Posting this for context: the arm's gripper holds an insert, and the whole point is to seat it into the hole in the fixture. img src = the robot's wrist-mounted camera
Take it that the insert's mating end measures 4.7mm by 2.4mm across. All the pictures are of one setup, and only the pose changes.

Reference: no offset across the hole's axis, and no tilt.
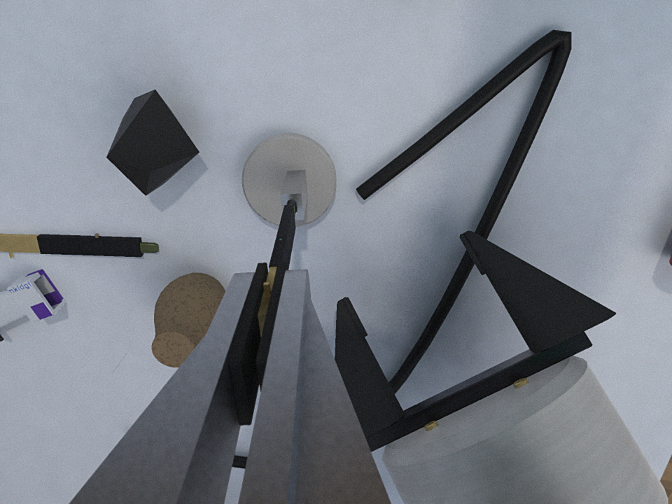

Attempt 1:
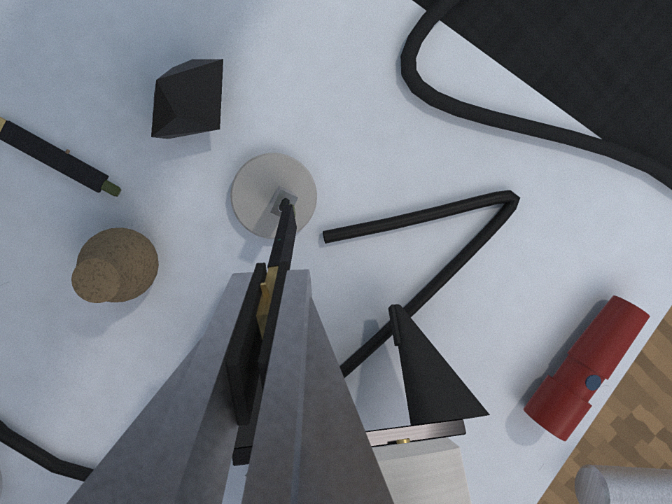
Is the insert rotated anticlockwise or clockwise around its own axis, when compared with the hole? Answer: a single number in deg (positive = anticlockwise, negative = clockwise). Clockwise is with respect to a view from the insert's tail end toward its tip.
36
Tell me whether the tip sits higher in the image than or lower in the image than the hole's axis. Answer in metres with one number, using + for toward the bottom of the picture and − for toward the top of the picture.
0.000
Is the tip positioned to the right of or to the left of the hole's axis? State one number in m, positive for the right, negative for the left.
0.002

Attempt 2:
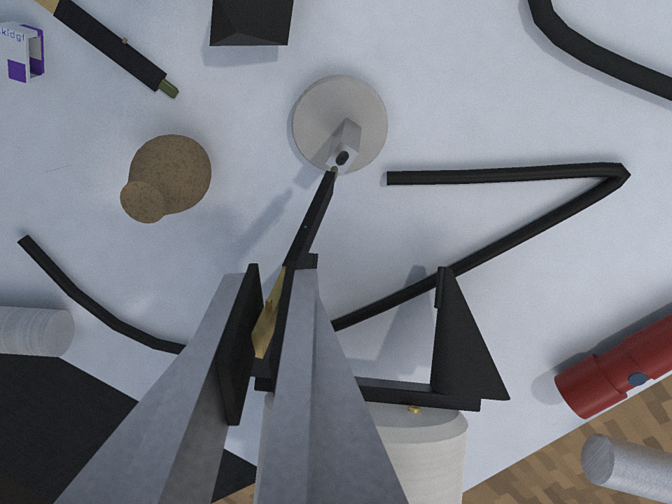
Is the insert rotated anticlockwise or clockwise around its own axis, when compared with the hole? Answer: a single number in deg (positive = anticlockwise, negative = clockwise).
26
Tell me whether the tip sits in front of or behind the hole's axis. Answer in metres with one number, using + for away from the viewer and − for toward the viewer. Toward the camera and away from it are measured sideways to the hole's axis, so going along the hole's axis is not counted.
0.001
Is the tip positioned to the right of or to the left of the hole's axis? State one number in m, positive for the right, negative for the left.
-0.001

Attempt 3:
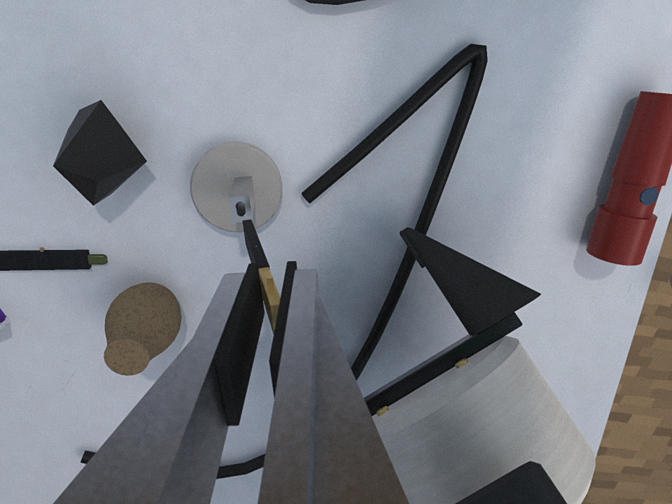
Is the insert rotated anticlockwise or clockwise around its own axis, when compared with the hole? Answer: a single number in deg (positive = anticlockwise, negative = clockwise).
0
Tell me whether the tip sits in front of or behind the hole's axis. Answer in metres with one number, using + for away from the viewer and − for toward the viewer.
0.002
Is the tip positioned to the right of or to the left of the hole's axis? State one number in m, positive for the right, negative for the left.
0.003
